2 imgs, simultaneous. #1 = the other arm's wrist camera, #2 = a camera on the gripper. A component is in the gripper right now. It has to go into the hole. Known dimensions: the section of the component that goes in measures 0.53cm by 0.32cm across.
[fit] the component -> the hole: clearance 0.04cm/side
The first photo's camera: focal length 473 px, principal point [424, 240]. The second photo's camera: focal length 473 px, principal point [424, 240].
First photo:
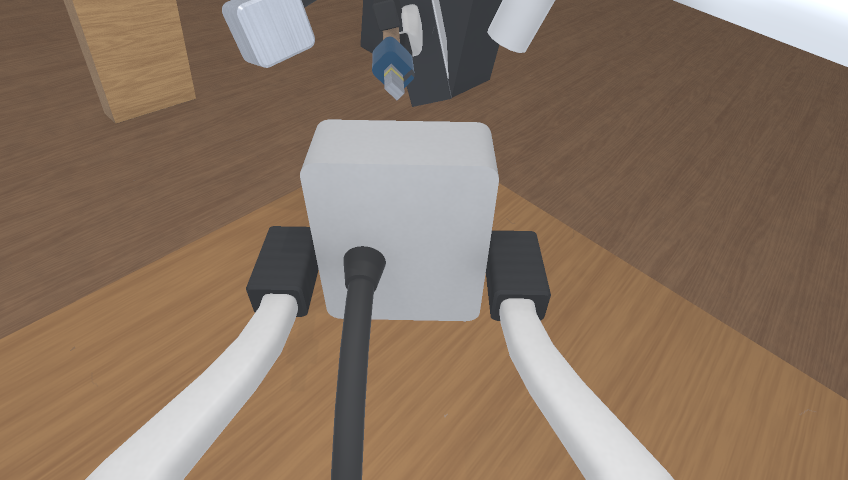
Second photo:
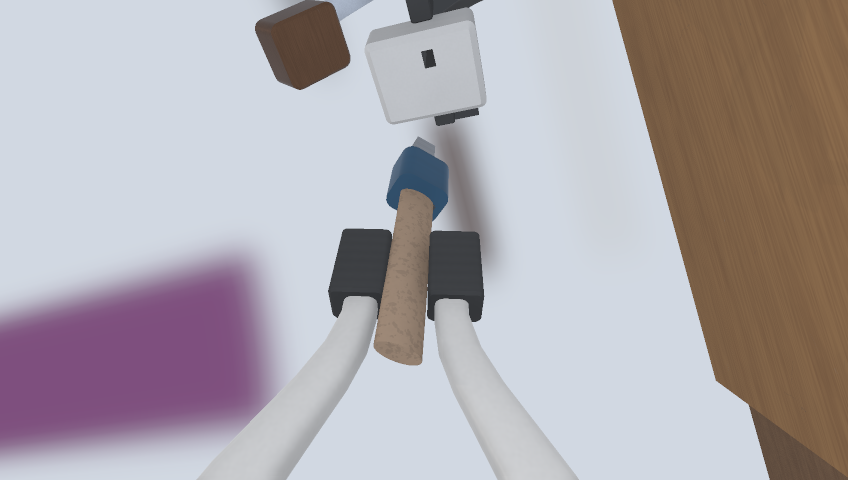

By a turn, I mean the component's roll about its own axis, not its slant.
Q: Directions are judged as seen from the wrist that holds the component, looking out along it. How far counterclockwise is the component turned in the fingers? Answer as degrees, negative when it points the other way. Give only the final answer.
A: -30
